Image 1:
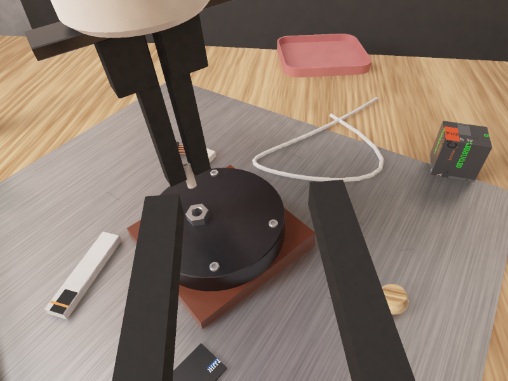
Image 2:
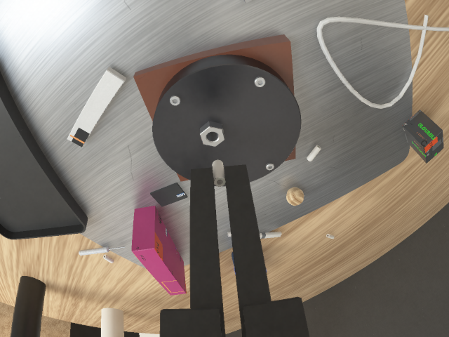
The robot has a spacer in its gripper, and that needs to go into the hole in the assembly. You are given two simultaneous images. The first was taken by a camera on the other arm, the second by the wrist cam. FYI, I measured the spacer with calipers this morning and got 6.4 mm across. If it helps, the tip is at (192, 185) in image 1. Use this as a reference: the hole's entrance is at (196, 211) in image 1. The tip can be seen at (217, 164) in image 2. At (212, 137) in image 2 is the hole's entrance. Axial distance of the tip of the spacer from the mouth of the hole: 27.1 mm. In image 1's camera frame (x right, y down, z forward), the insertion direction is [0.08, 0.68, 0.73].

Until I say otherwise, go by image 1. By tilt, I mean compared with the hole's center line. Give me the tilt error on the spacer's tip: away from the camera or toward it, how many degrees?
Toward the camera, 11°
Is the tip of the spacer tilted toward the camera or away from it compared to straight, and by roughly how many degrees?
Toward the camera, 11°
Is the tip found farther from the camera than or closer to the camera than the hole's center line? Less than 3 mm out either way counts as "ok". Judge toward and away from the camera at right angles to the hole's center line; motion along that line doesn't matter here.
ok
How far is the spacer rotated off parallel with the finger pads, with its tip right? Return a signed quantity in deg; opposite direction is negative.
-1
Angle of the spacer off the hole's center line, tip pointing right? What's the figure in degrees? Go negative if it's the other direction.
1
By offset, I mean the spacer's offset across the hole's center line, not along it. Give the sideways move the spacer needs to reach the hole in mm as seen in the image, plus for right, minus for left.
-2 mm
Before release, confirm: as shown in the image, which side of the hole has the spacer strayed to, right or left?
Right
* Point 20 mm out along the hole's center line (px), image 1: (191, 193)
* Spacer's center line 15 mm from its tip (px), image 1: (186, 168)
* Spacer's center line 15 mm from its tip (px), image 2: (219, 179)
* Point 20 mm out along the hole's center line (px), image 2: (213, 156)
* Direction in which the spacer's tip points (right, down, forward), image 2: [-0.09, -0.54, 0.84]
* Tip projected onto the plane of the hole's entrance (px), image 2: (215, 136)
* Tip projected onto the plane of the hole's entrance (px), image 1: (199, 210)
